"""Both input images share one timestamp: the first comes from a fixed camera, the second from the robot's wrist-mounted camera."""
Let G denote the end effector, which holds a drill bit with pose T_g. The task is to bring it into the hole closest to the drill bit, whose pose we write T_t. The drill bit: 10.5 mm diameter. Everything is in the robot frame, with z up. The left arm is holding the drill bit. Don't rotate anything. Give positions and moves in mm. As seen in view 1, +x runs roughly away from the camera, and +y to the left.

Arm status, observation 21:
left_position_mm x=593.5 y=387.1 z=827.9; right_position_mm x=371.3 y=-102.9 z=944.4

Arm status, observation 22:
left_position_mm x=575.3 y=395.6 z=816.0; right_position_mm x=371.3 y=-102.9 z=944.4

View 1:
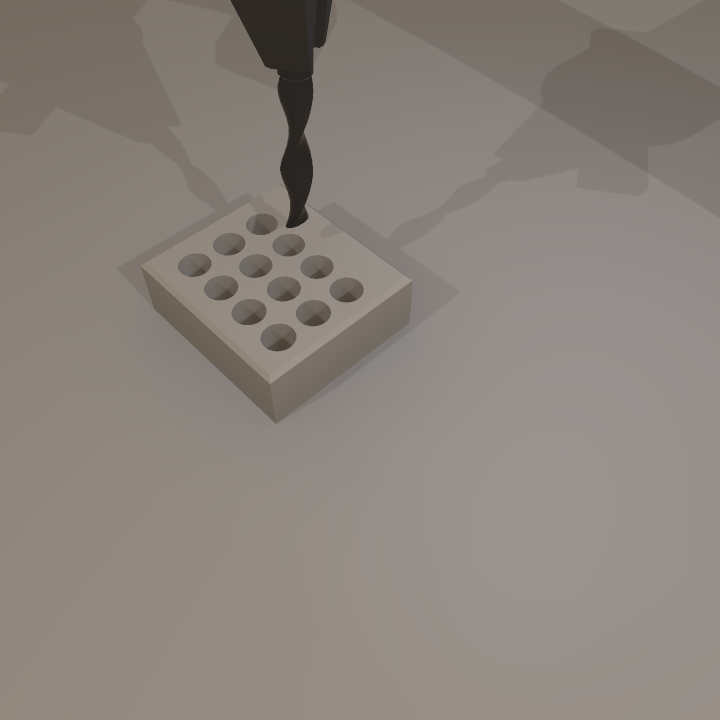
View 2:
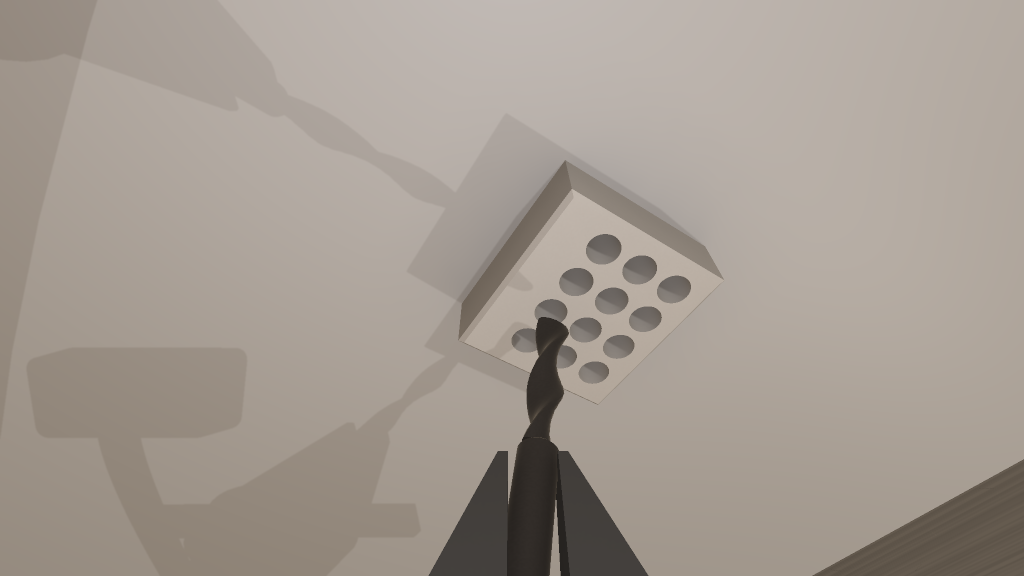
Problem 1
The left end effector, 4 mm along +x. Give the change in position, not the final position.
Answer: x=4.0 y=0.0 z=0.0

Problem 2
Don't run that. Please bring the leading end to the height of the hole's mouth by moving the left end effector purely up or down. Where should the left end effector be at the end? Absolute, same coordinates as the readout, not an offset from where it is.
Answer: x=575.3 y=395.6 z=804.3
